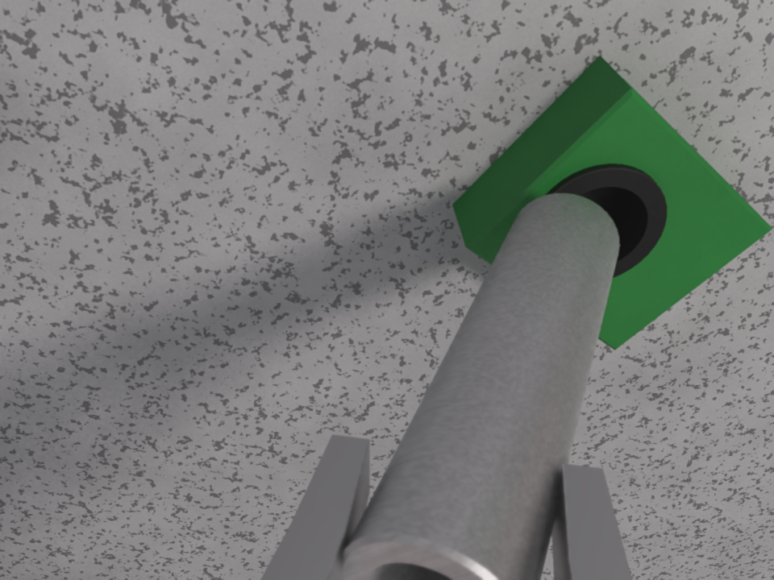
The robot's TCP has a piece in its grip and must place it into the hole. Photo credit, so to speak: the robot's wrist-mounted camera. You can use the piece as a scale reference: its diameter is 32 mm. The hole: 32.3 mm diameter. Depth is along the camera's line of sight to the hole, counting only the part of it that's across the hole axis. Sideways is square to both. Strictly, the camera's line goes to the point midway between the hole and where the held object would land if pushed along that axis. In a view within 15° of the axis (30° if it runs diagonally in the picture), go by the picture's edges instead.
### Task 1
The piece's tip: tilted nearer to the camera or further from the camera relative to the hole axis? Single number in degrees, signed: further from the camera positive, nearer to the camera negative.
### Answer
18

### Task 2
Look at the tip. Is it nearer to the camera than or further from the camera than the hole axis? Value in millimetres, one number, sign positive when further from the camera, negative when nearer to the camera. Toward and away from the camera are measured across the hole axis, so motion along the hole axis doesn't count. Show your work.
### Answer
Tip at (563, 241), hole at (599, 230)
Gap along the axis ≈ 15.7 mm
Pushed straight in, it lands at (549, 214)
Its miss has a component of 37.6 px nearer to the camera
Scale that way ≈ 2.44 px/mm
Offset = 37.6 / 2.44 = 15.4 mm
Answer: -15.4

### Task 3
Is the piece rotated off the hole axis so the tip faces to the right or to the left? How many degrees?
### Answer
21° right
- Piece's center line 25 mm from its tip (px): (547, 285)
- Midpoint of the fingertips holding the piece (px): (461, 479)
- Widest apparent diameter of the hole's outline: 103 px
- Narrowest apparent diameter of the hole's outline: 76 px
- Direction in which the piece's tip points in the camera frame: [0.37, -0.52, 0.77]
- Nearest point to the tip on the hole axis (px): (615, 257)
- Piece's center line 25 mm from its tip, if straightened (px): (590, 293)
